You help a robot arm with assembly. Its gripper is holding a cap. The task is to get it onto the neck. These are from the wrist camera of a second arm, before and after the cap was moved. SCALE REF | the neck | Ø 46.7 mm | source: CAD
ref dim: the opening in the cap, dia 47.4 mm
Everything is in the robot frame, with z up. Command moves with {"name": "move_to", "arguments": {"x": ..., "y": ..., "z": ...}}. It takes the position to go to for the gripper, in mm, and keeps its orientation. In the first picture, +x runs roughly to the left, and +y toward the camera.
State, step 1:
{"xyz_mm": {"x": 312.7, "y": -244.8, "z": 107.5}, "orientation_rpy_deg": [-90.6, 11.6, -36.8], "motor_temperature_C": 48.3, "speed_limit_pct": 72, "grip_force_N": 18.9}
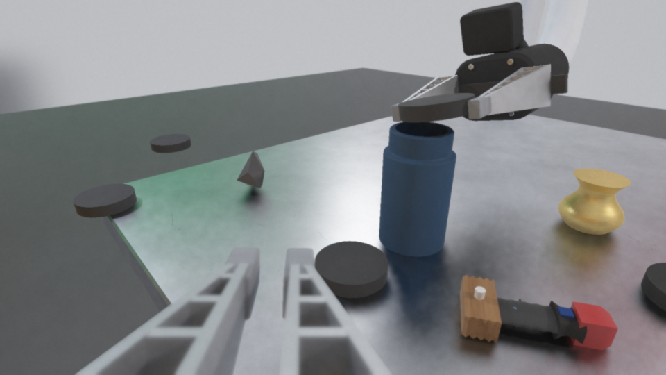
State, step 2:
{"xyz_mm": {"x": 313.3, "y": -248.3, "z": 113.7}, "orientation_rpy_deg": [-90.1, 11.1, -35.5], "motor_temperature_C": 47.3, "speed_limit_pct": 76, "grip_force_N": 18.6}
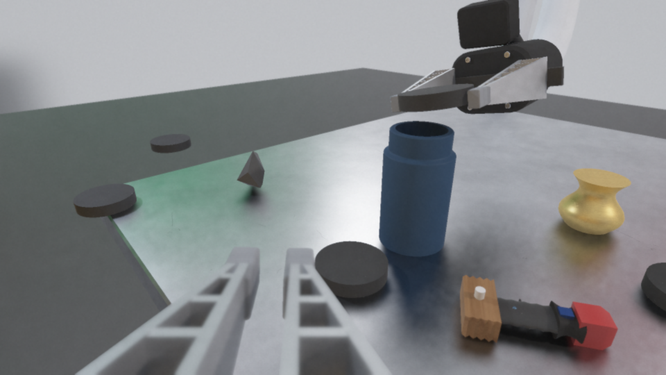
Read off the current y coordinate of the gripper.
-248.3
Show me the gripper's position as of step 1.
{"x": 312.7, "y": -244.8, "z": 107.5}
